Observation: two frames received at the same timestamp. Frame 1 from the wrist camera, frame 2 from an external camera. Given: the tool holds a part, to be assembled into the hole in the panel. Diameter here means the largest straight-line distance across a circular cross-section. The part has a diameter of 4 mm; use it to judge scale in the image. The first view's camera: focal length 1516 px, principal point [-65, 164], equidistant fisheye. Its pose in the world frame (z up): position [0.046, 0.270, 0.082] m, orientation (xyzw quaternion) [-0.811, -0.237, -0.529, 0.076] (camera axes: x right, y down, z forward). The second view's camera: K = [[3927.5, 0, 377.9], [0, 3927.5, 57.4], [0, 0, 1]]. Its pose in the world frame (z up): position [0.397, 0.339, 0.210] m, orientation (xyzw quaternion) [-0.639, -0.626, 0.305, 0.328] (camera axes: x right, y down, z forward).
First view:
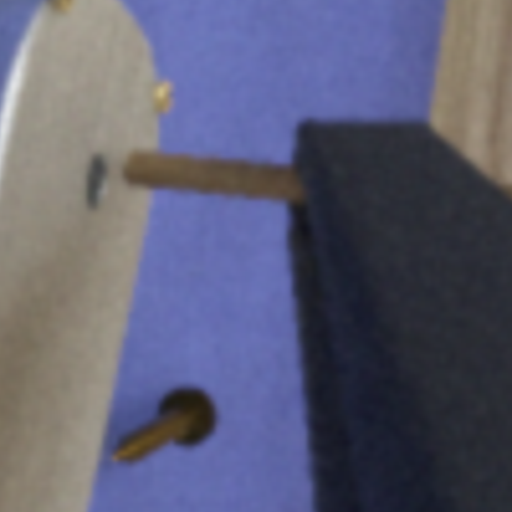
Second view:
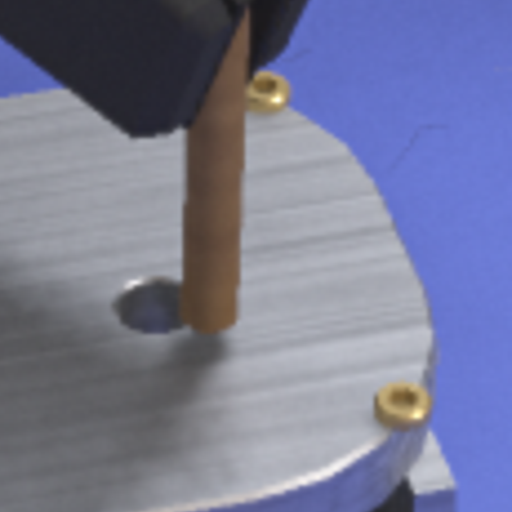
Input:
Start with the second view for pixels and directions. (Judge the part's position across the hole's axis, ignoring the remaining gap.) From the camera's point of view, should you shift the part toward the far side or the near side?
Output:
The far side
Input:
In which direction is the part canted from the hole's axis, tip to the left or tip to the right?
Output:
Left
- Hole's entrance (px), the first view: [96, 180]
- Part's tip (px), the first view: [128, 167]
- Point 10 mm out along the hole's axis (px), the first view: [186, 193]
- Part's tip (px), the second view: [209, 320]
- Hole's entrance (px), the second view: [156, 305]
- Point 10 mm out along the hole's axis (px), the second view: [154, 195]
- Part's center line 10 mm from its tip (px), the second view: [212, 207]
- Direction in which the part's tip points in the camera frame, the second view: [-0.05, 0.81, 0.58]
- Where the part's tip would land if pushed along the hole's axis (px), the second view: [209, 338]
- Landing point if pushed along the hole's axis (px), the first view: [113, 165]
